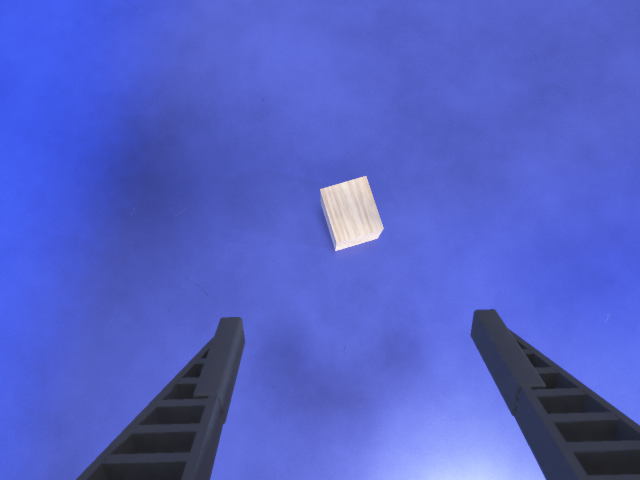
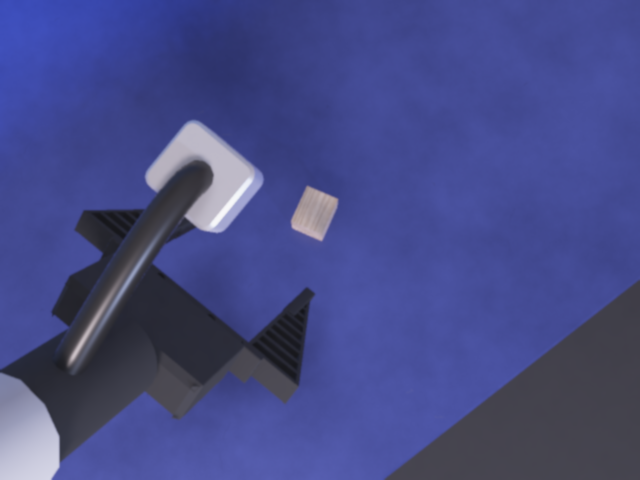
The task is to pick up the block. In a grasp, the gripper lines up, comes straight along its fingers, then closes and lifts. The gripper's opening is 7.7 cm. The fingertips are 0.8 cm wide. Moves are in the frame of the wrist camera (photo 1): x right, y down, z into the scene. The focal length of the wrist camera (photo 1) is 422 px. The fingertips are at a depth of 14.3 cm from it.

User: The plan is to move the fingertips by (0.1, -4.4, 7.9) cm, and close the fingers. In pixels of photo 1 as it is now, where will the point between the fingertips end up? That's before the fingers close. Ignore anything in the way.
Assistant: (346, 212)

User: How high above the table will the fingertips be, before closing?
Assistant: 1.1 cm

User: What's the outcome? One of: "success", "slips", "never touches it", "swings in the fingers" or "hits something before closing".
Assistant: success
